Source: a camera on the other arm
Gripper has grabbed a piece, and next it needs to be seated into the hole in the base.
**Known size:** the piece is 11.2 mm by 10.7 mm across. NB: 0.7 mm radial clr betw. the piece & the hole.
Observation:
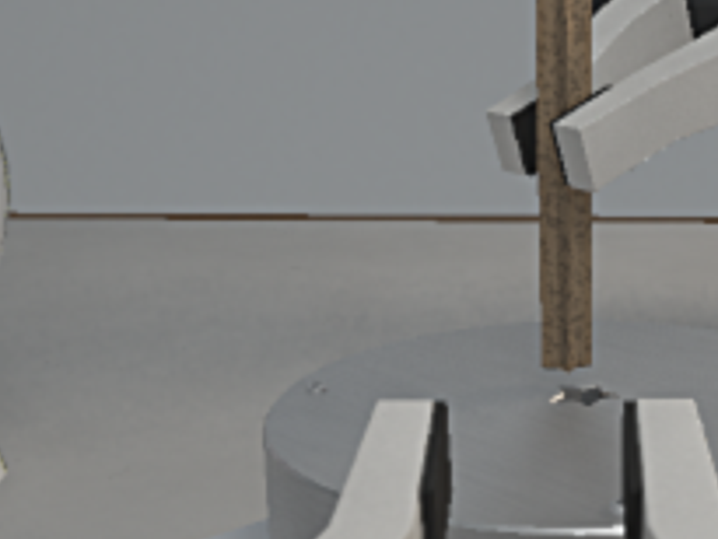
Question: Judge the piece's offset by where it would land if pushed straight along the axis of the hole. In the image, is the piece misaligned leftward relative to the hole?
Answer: Yes
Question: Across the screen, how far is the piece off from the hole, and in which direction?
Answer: 3.8 mm to the left
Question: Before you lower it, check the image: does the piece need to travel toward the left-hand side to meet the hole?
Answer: No
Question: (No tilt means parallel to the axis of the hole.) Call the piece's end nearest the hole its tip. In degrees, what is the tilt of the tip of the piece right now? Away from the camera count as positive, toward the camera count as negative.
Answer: +5°
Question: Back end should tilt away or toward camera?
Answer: away
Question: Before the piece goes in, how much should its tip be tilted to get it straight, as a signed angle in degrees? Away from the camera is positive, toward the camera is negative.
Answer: -5°
